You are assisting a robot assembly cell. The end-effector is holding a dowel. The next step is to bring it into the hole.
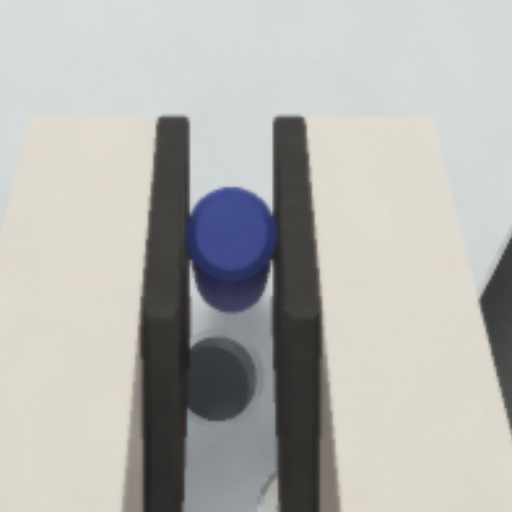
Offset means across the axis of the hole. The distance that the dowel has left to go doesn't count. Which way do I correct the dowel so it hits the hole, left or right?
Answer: left

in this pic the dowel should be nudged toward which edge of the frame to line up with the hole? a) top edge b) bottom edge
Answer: b

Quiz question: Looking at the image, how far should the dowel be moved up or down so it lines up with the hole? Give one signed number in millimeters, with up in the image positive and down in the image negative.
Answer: -7 mm

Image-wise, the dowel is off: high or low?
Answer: High

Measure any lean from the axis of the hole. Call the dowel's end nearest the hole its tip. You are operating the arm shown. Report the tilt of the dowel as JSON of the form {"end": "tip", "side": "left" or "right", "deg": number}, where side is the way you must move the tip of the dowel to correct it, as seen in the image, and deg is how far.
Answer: {"end": "tip", "side": "left", "deg": 3}

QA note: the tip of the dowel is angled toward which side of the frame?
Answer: Right

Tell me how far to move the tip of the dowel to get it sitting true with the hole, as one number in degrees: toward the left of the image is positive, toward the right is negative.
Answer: 3°
